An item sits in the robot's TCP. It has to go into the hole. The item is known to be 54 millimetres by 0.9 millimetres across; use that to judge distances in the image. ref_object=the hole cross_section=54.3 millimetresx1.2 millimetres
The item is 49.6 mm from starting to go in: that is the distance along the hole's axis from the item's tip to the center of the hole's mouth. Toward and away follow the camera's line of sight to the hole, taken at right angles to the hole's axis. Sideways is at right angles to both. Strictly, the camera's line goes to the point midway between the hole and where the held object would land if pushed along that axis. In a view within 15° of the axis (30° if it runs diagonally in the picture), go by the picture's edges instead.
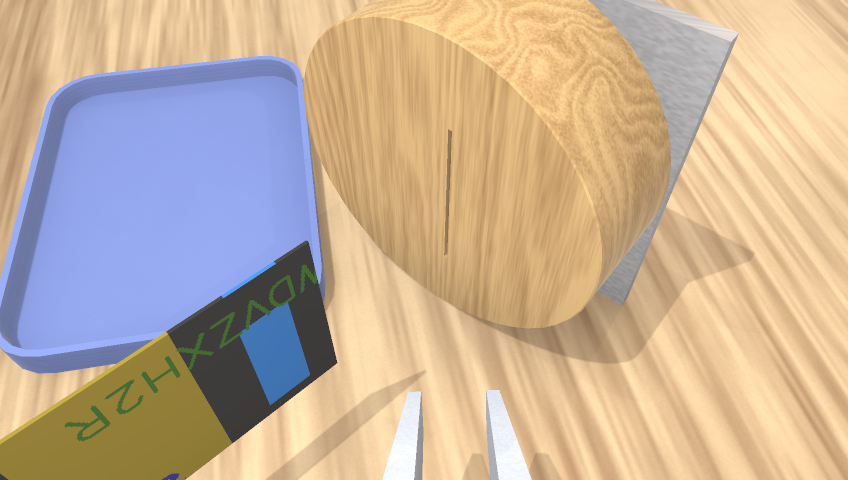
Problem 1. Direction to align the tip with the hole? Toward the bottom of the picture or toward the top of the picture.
down
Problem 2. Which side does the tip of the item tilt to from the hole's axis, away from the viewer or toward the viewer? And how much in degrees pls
4° toward
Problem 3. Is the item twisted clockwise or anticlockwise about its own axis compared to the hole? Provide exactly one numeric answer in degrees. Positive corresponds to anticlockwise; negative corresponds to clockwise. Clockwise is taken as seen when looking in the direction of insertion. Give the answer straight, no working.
2
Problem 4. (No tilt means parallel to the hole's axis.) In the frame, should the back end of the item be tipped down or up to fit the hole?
down
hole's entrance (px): (447, 200)
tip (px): (324, 308)
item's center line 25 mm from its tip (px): (240, 368)
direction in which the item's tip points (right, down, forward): [0.74, -0.53, 0.42]
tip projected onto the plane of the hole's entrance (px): (444, 196)
